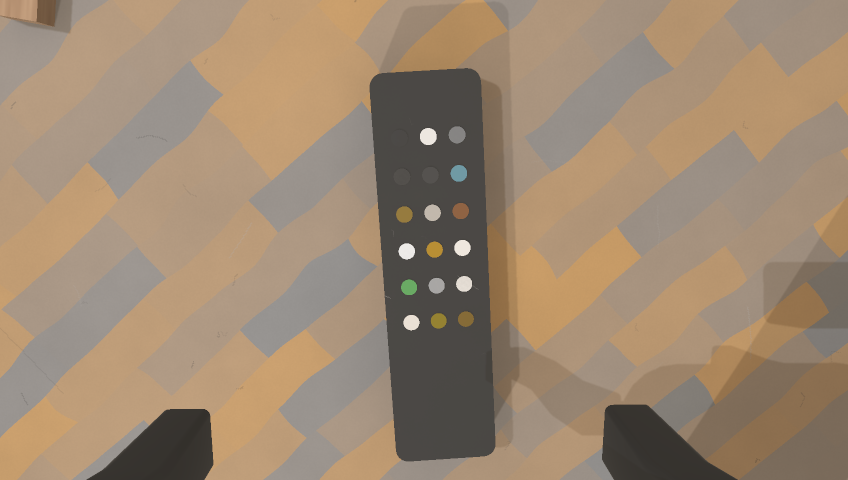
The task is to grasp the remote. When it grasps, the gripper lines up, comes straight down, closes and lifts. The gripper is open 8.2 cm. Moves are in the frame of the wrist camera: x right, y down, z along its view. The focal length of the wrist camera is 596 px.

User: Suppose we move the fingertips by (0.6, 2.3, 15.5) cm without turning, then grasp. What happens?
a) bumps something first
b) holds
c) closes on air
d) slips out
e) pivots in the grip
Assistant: b

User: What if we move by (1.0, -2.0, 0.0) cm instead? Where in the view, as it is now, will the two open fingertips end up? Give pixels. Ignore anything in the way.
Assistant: (259, 343) and (649, 340)
